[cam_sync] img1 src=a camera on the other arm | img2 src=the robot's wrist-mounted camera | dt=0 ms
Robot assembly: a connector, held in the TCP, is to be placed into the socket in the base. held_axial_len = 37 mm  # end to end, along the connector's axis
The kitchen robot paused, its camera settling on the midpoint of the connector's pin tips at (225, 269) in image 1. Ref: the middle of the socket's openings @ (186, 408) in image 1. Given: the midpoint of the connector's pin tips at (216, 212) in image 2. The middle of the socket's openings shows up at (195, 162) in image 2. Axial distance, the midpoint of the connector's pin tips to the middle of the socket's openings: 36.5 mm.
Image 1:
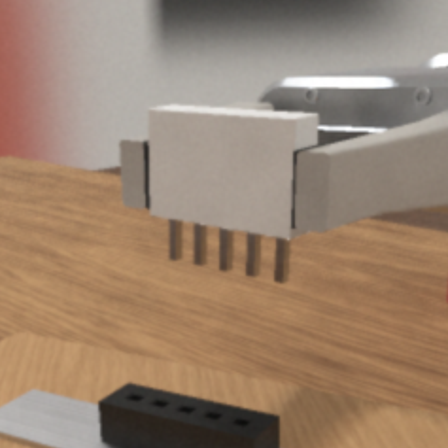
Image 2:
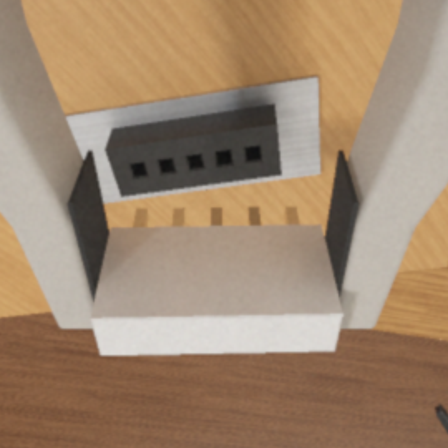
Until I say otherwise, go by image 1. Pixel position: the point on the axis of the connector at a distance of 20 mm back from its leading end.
(227, 187)

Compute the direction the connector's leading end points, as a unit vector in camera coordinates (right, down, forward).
[0.02, 0.91, 0.42]

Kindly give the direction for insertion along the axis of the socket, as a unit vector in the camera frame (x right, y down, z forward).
[0.05, 0.91, 0.41]

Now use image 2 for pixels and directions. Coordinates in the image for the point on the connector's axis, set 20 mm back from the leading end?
(217, 271)

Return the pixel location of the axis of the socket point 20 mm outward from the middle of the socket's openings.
(191, 203)

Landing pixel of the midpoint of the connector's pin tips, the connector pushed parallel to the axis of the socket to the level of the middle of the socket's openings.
(219, 133)

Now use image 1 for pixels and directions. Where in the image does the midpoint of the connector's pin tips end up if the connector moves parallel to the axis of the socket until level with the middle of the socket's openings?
(226, 404)

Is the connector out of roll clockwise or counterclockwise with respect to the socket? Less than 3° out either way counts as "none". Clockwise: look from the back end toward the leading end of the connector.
Clockwise

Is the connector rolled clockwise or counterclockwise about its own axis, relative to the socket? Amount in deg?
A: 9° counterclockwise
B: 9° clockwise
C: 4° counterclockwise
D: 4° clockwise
B

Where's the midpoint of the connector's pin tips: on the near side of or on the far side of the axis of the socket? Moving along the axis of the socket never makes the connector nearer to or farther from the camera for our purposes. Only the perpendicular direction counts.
Far side

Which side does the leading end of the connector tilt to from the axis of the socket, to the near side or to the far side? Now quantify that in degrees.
1° to the far side
